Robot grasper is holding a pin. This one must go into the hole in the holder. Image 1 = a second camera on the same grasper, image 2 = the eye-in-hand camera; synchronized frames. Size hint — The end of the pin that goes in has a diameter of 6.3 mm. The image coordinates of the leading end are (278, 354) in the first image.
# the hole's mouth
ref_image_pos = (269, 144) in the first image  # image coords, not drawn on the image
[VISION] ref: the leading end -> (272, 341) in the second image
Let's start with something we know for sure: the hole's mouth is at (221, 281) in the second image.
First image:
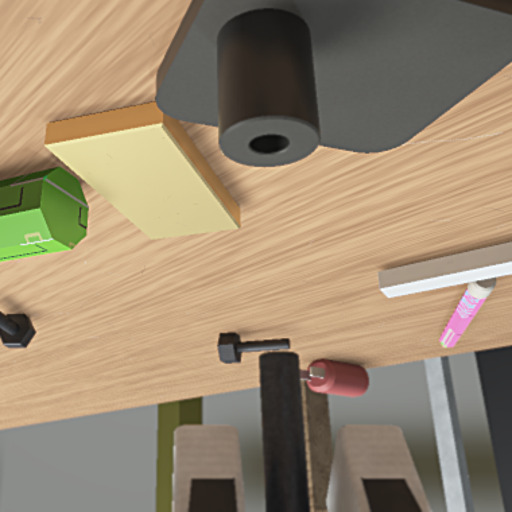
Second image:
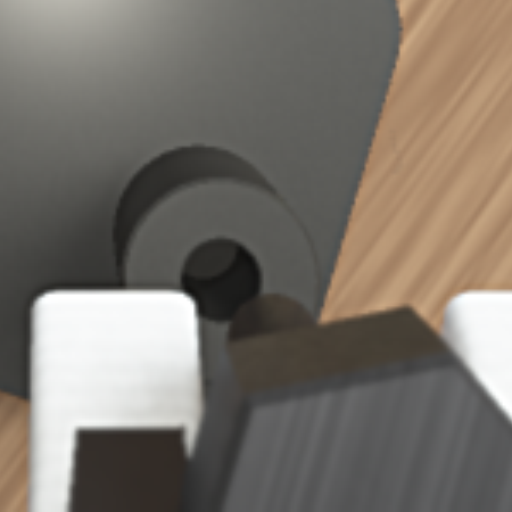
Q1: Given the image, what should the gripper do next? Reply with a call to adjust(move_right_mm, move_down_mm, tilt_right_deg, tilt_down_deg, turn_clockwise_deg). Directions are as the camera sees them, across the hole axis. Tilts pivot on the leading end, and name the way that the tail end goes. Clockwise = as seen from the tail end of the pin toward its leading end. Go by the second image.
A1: adjust(0.0, 3.3, 0, 0, 0)
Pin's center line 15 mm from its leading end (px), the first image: (284, 458)
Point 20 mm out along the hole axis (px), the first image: (275, 252)
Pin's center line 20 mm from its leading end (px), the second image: (318, 428)
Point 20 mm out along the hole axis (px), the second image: (246, 336)
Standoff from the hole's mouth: 36 mm
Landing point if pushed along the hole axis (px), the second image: (220, 242)
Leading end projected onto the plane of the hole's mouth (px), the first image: (267, 154)
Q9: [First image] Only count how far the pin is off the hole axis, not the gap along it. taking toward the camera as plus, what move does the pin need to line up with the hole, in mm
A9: +3 mm
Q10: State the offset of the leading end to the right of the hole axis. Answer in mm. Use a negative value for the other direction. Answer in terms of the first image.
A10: 0
